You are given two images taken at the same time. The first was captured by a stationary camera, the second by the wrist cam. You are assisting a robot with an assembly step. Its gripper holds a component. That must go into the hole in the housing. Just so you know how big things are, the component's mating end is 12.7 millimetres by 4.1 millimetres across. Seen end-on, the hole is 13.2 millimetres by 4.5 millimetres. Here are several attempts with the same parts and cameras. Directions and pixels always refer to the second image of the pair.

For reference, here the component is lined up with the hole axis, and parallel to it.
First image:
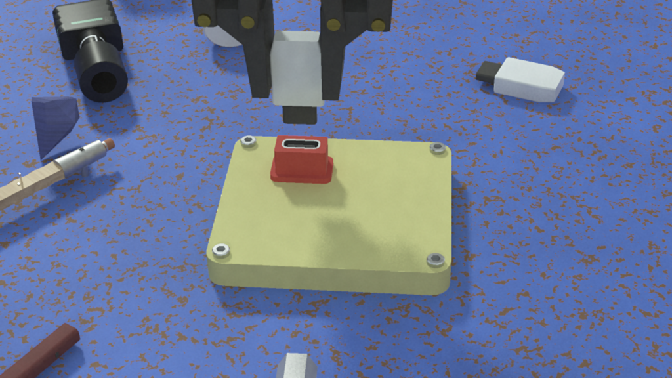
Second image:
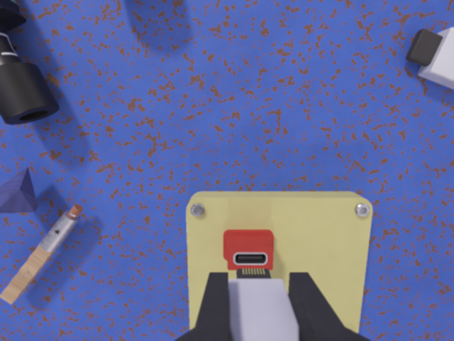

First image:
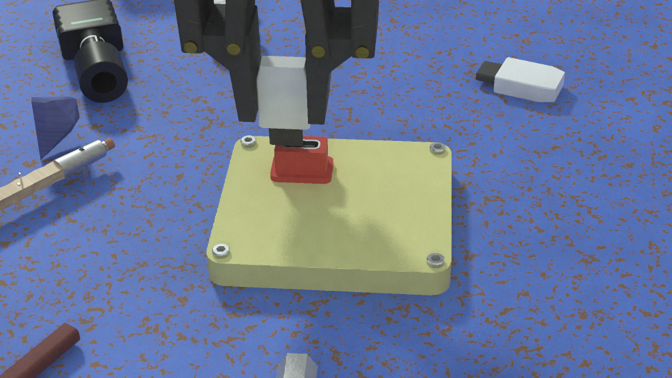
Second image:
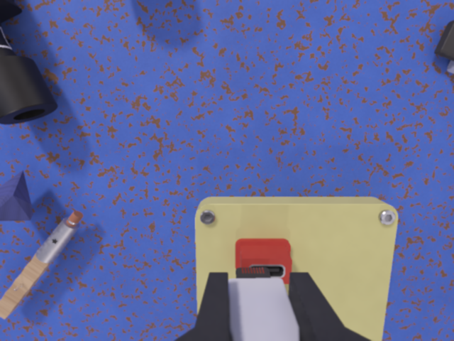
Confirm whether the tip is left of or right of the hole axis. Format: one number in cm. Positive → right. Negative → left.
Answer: -0.55
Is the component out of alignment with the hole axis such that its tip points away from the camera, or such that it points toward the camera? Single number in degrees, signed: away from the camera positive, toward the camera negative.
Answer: -2
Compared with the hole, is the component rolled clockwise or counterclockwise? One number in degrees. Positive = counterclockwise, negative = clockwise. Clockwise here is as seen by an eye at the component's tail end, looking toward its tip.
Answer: 0
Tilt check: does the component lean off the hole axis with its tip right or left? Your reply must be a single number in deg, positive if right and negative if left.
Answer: 0
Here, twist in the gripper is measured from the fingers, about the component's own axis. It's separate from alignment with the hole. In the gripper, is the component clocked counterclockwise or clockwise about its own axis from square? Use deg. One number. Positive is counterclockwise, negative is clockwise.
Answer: 0

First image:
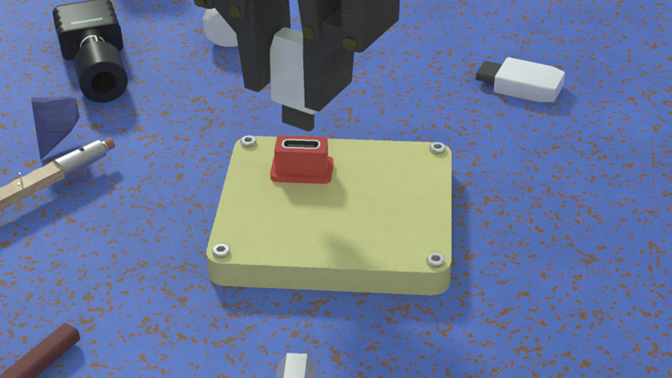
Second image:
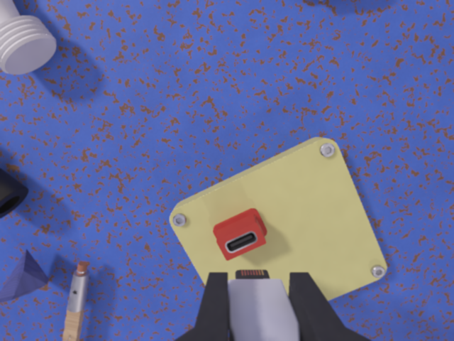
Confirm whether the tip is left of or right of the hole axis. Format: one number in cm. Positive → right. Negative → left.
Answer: 0.24
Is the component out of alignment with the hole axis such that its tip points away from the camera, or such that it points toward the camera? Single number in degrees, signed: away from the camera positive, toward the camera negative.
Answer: 2
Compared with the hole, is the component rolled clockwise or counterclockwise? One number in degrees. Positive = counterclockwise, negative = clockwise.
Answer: -26
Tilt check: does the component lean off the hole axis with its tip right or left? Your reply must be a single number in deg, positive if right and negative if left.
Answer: -1
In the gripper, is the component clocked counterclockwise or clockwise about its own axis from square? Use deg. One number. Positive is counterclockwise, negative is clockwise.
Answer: 0
